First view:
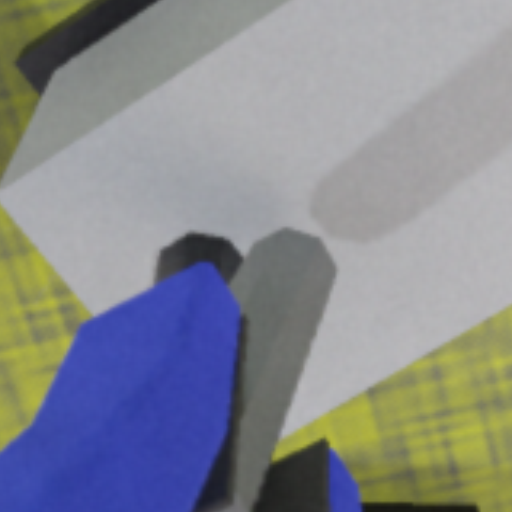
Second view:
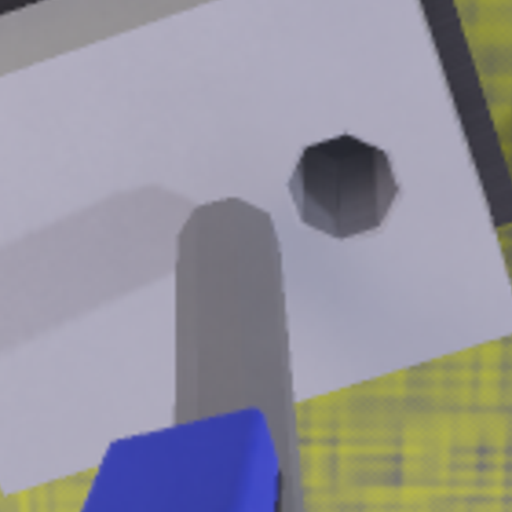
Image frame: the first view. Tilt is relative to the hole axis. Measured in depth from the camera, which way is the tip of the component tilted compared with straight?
Away from the camera
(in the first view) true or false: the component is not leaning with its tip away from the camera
false
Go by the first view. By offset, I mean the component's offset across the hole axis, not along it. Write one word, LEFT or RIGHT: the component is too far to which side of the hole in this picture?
RIGHT
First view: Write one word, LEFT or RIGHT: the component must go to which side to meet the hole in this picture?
LEFT
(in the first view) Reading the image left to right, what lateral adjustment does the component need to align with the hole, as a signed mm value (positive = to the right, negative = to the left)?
-10 mm
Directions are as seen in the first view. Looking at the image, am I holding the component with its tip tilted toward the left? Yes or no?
No
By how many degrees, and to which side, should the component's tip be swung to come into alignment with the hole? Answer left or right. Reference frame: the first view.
8 degrees, left
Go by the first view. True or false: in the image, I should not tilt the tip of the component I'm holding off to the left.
False
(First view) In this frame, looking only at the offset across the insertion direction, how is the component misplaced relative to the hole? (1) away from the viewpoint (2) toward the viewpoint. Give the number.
2
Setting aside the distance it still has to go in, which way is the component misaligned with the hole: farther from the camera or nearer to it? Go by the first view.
Nearer
